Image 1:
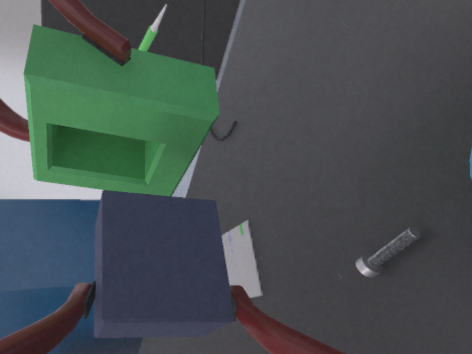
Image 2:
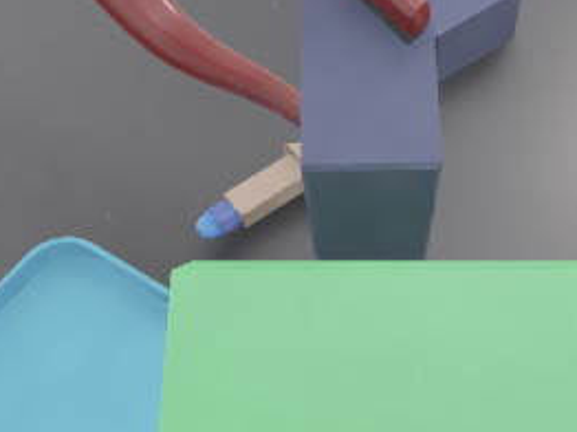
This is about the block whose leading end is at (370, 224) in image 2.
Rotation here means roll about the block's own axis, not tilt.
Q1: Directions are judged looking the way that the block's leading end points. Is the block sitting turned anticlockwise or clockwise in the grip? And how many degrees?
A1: Clockwise, 14°
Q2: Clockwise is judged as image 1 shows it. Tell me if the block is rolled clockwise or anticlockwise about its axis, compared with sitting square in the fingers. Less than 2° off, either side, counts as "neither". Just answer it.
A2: Clockwise
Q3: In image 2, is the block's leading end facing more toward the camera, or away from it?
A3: Toward
